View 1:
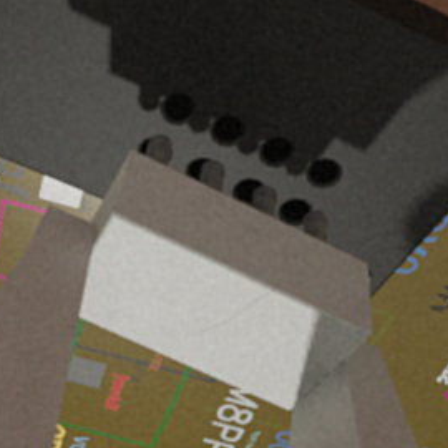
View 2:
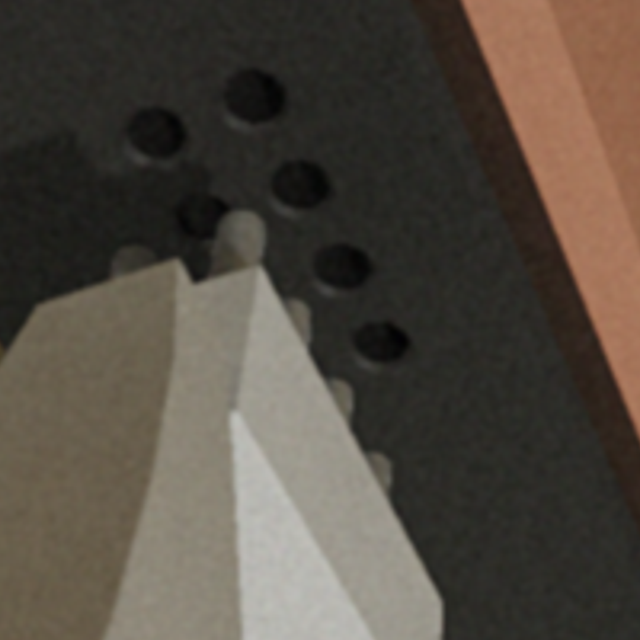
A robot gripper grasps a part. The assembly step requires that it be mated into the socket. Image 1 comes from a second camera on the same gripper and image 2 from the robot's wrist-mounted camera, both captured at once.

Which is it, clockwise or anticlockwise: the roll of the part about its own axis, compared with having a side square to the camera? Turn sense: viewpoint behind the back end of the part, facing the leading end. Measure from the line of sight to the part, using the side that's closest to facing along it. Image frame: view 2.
anticlockwise
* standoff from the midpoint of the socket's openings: 12.0 mm
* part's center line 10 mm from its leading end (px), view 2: (243, 468)
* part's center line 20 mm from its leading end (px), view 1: (211, 301)
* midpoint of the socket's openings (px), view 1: (238, 162)
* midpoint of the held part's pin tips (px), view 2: (258, 370)
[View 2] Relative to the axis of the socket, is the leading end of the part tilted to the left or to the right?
left
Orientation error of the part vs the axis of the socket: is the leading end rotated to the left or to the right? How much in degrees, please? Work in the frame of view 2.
left, 3.0°
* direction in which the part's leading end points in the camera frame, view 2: [0.19, -0.76, 0.62]
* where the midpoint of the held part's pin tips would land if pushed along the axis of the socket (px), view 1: (226, 156)
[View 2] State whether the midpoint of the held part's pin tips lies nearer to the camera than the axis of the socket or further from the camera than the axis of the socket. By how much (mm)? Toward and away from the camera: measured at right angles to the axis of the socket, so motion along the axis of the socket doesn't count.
further, 1.8 mm
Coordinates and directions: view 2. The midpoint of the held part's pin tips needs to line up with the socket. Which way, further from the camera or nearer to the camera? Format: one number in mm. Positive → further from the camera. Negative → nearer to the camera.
-1.8
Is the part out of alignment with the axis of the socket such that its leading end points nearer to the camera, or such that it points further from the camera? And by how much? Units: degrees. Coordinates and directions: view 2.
nearer, 0.6°
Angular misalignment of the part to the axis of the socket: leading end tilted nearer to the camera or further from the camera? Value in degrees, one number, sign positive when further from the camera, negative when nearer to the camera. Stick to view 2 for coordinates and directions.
-0.6
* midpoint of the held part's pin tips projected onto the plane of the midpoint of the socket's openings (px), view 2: (281, 267)
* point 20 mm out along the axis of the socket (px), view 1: (236, 245)
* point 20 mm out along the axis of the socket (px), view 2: (229, 424)
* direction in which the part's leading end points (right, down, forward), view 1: [0.20, -0.69, 0.69]
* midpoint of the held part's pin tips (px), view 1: (224, 203)
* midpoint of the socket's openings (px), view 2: (272, 246)
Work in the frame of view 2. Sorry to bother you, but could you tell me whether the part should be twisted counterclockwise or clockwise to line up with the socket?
Counterclockwise
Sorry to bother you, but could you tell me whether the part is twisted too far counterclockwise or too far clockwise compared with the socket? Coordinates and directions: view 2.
Clockwise
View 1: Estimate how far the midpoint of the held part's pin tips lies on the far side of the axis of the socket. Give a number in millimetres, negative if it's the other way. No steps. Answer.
-1.1
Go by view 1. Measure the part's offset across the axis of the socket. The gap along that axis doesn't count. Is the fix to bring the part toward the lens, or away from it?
Away from the lens, 1.1 mm.
